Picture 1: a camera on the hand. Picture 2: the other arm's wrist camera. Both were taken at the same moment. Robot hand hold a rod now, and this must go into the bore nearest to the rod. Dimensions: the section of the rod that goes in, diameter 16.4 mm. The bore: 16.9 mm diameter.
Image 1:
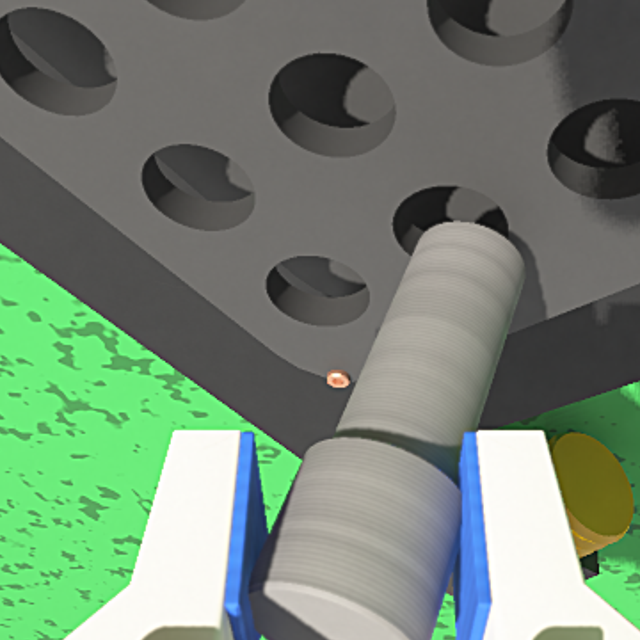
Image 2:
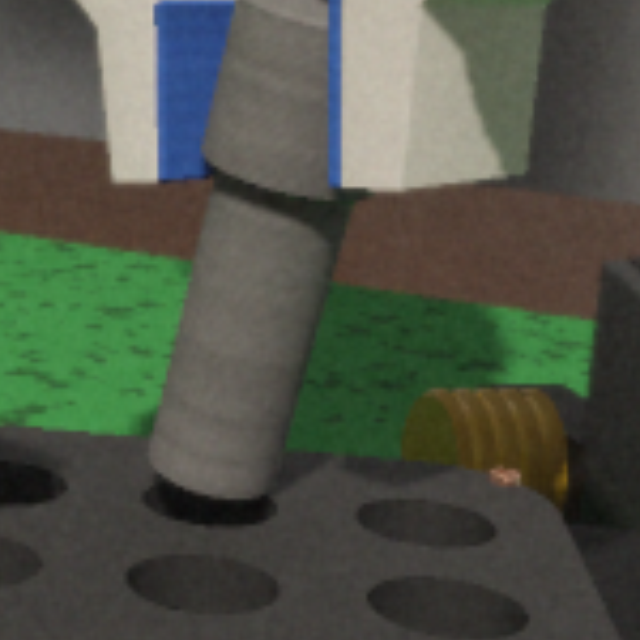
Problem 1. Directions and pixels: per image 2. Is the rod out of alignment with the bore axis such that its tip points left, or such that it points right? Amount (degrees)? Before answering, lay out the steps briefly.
Tip at [208, 477]
50 mm back along its center line: [308, 95]
If it were straight, that would be at [243, 76]
The difference has a component of 65.4 px right
At about 8.74 px/mm, that's 65.4 / 8.74 = 7.5 mm
Its back end leans asin(7.5 / 50) = 9° that way, so its tip points left
=> 9 degrees left

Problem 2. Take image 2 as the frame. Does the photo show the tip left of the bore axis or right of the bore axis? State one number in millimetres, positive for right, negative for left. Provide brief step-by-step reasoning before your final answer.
Tip at [208, 477], bore at [209, 502]
Gap along the axis ≈ 1.5 mm
Pushed straight in, it lands at [207, 488]
Its miss has a component of 3.5 px left
Scale that way ≈ 8.04 px/mm
Offset = 3.5 / 8.04 = 0.4 mm
=> -0.4

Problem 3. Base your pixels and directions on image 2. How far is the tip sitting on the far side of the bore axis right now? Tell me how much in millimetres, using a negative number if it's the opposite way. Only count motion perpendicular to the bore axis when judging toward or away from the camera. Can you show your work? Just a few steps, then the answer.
Image 2: tip at [208, 477], bore at [209, 502]
Image 1: tip at [472, 256], bore at [450, 229]
Let g be the gap along the axis, d the offset away from image 2's camera, and s the offset to the right in image 2
s ≈ -0.4 mm
In image 2 it looks 3.1 mm out along the axis: 0.94 g + 0.34 d = 3.1
In image 1 it looks 3.7 mm across the axis (right is positive): 0.65 d - 0.76 s = 3.7
Solving: g = 1.4 mm, d = 5.2 mm
=> 5.2

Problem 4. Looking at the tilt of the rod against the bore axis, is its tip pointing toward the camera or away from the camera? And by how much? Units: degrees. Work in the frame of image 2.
8 degrees away
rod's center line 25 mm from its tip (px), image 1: [423, 386]
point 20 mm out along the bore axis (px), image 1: [438, 335]
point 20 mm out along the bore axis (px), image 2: [223, 346]
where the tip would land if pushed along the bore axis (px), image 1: [473, 249]

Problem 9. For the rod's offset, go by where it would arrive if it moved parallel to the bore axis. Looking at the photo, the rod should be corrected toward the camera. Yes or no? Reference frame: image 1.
Yes
